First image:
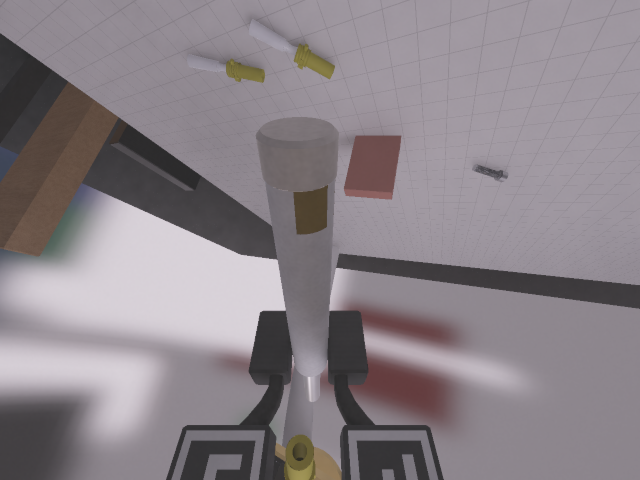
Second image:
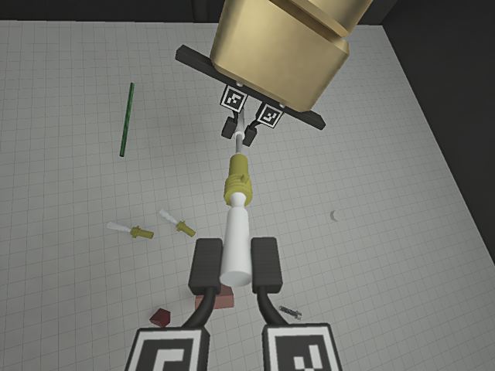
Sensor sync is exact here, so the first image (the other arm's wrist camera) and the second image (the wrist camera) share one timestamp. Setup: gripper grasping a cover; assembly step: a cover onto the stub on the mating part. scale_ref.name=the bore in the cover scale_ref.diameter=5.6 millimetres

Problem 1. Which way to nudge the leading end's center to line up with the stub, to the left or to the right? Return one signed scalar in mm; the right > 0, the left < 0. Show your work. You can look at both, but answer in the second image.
Leading end at [238, 161], stub at [238, 155]
Gap along the axis ≈ 25.2 mm
Pushed straight on, it lands at [239, 139]
Its miss has a component of 0.0 px to the right
Scale that way ≈ 1.38 px/mm
Offset = 0.0 / 1.38 = 0.0 mm
Answer: 0.0

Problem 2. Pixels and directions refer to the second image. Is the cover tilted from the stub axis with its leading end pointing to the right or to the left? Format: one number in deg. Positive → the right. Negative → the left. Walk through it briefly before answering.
Leading end at [238, 161]
50 mm back along its center line: [237, 225]
If it were straight, that would be at [237, 233]
The difference has a component of 0.6 px to the left
At about 2.43 px/mm, that's 0.6 / 2.43 = 0.2 mm
Its back end leans asin(0.2 / 50) = 0° that way
Answer: 0

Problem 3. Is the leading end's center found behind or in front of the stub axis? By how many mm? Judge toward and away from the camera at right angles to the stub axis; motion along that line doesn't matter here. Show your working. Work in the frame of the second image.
The second image: leading end at [238, 161], stub at [238, 155]
The first image: leading end at [299, 451], stub at [312, 393]
Let g be the gap along the axis, d the offset away from the second image's camera, and s the offset to the right in the second image
s ≈ 0.0 mm
In the second image it looks 3.7 mm out along the axis: 0.58 g + 0.82 d = 3.7
In the first image it looks 18.6 mm out along the axis: 0.29 g - 0.85 d + 0.45 s = 18.6
Solving: g = 25.2 mm, d = -13.3 mm
Answer: In front, 13.3 mm

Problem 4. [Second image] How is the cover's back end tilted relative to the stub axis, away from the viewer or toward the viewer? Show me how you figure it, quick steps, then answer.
Leading end at [238, 161]
50 mm back along its center line: [237, 225]
If it were straight, that would be at [237, 233]
The difference has a component of 7.3 px toward the viewer
At about 1.36 px/mm, that's 7.3 / 1.36 = 5.4 mm
Its back end leans asin(5.4 / 50) = 6° that way, so its leading end points away from the viewer
Answer: Toward
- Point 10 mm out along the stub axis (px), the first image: [313, 402]
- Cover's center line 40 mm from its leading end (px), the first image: [299, 477]
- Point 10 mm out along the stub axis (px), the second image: [238, 163]
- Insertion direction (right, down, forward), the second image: [-0.02, -0.70, 0.72]
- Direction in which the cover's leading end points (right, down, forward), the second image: [-0.02, -0.61, 0.79]
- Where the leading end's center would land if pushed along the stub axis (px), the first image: [295, 436]
